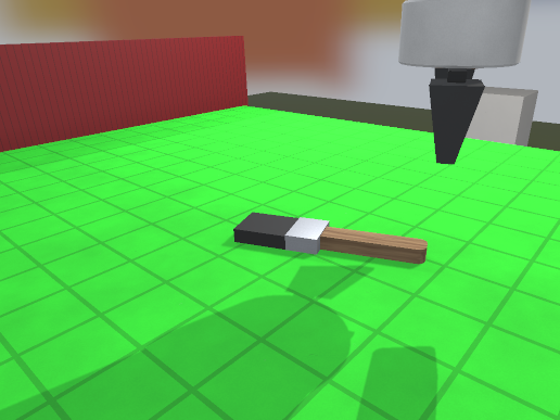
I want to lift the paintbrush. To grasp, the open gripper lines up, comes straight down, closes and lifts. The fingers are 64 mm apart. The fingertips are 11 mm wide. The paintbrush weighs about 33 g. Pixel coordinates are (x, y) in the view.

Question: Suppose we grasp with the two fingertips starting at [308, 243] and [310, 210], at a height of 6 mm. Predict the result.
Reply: A finger hits the paintbrush on the way in.
